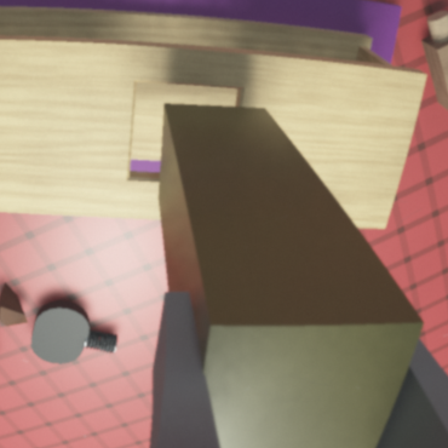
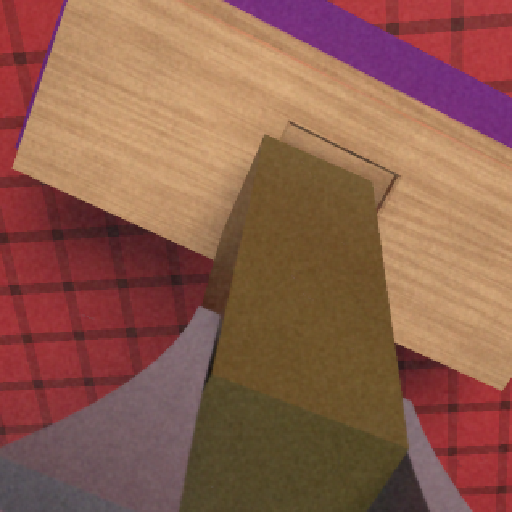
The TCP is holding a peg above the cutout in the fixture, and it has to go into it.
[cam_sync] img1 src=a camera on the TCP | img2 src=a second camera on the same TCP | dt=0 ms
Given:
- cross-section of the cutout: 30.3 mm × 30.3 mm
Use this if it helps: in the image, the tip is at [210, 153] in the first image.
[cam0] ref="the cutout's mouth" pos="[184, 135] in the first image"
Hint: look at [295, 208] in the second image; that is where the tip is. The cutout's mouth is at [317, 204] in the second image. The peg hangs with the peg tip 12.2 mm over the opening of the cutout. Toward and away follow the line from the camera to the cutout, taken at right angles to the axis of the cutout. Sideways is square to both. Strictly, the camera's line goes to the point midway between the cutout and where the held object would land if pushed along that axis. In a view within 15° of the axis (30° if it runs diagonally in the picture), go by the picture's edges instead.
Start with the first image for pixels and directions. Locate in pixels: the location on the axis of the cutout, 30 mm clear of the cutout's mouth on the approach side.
[198, 182]
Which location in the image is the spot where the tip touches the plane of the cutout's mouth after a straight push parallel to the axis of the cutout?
[204, 136]
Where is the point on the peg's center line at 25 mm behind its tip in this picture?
[224, 189]
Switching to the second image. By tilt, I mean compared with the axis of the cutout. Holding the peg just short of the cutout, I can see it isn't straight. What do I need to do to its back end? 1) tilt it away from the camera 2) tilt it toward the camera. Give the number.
2
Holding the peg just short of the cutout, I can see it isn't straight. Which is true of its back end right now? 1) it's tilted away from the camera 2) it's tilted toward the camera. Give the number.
1
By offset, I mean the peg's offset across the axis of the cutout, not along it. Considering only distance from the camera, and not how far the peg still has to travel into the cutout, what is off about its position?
It is too close to the camera
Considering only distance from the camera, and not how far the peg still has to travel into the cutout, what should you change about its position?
Move it farther from the camera
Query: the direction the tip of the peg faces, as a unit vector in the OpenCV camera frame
[0.04, -0.51, 0.86]
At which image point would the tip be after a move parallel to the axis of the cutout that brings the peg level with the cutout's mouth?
[296, 194]
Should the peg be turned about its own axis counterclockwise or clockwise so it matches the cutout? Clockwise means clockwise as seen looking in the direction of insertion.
Clockwise
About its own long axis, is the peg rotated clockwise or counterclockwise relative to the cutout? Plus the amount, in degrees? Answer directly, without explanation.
2° counterclockwise
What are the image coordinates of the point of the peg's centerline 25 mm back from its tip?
[291, 253]
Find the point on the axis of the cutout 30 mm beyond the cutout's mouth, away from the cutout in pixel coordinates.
[317, 243]
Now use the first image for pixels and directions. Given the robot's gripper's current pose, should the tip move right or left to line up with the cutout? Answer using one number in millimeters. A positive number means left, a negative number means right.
5.5
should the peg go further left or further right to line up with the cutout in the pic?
further left
